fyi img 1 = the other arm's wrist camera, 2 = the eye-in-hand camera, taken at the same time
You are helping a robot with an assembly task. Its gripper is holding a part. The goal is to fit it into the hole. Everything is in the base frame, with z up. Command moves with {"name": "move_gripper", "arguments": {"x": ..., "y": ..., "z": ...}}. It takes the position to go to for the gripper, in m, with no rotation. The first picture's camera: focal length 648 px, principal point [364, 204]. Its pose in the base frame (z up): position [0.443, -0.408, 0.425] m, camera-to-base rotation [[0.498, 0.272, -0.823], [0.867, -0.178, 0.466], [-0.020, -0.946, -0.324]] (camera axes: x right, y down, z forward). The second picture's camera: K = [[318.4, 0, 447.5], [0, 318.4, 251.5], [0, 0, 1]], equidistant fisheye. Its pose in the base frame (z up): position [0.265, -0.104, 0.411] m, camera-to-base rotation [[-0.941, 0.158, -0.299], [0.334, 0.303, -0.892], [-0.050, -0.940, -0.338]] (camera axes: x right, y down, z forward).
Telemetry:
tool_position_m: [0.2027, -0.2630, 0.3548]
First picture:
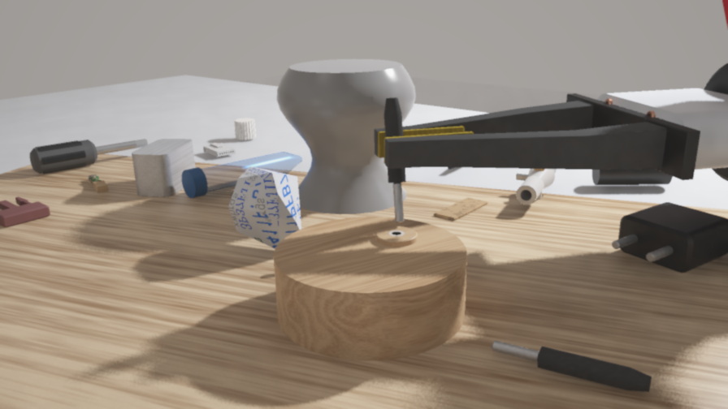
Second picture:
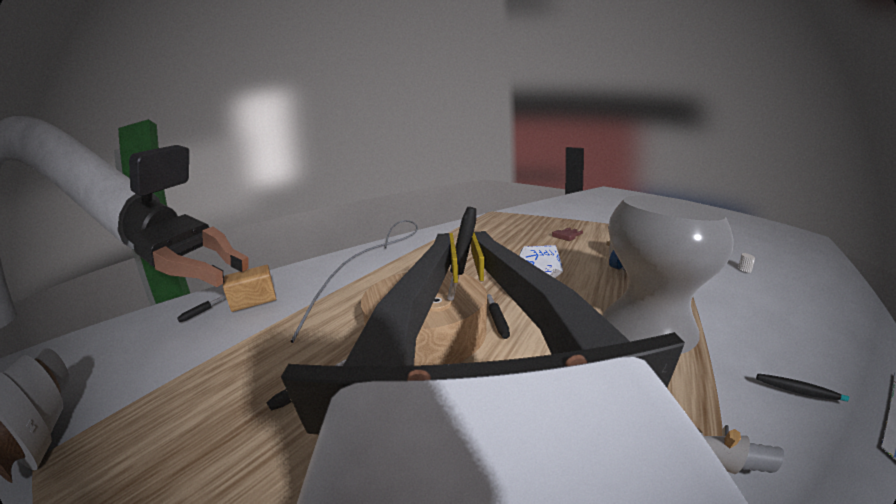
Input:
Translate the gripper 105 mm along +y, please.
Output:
{"name": "move_gripper", "arguments": {"x": 0.2027, "y": -0.1580, "z": 0.3548}}
